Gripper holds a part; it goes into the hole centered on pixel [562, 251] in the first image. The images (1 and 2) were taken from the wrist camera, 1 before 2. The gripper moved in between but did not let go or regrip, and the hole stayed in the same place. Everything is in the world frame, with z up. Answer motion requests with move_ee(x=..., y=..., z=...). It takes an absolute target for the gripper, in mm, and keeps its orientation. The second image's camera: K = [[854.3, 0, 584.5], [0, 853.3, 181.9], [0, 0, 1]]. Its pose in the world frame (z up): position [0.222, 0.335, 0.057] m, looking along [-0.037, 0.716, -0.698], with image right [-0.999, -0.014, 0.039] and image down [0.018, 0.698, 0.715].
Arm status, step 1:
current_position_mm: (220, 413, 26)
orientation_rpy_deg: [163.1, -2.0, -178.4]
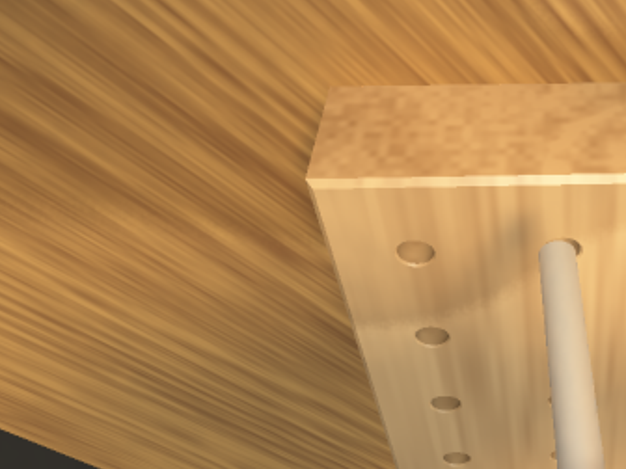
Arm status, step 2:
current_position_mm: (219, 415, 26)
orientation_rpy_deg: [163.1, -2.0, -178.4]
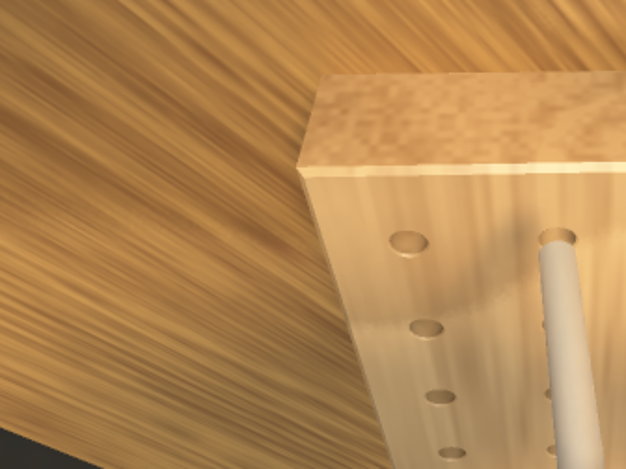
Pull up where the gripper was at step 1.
(220, 413, 26)

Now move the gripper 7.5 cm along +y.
move_ee(x=219, y=490, z=26)
